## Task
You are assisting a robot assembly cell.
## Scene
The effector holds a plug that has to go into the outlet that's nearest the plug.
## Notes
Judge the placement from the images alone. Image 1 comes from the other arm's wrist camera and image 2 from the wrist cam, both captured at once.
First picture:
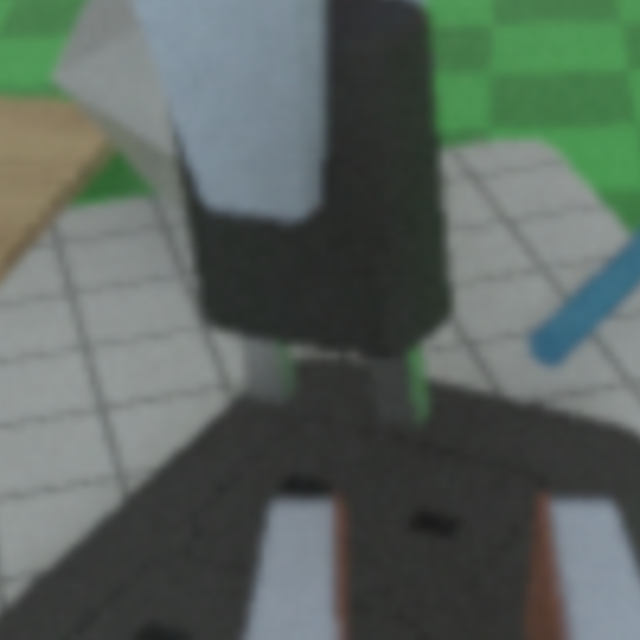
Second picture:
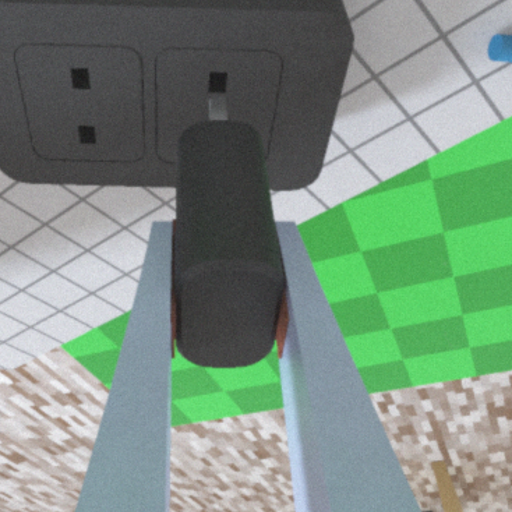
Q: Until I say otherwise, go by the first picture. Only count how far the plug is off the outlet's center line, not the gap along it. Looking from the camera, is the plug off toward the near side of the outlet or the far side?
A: Far side
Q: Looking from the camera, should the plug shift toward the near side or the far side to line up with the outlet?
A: Near side
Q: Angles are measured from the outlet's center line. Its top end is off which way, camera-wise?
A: Away from the camera.
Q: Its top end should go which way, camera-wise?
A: Toward the camera.
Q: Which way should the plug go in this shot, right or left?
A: It should go right.
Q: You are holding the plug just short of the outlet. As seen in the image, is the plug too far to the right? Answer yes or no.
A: No
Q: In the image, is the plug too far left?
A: Yes
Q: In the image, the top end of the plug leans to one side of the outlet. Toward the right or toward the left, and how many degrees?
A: Toward the left, 2°
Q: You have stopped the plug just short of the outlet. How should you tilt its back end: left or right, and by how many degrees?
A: Right, 2°
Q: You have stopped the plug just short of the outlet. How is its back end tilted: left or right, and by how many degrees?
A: Left, 2°
